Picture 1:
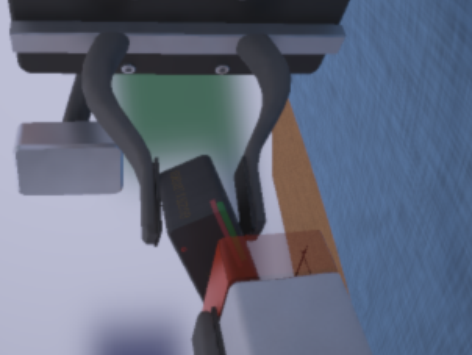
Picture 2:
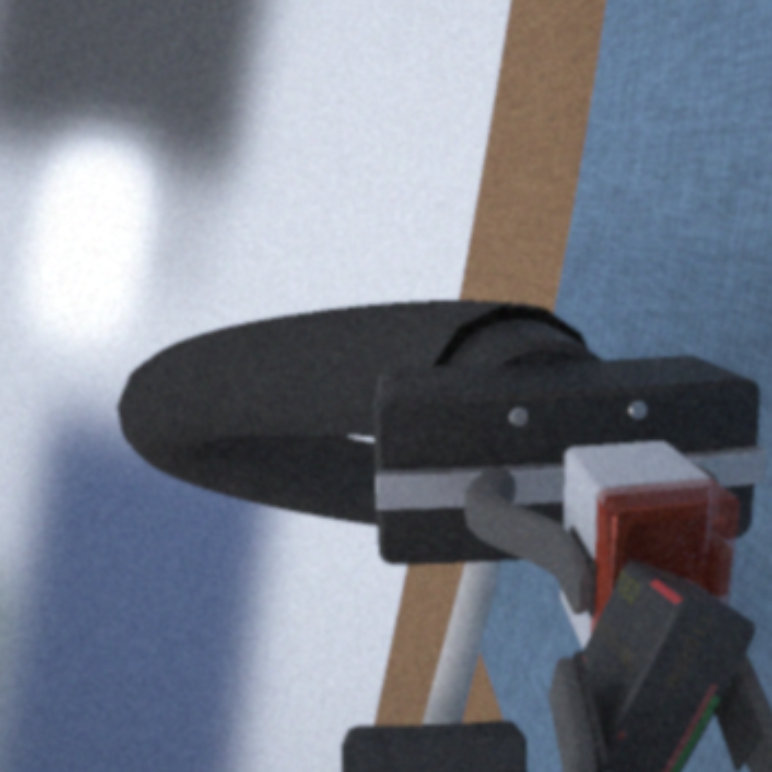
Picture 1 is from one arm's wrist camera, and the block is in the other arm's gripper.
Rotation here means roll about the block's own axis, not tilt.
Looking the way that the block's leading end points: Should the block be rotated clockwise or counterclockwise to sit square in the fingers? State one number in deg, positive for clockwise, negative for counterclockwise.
-26
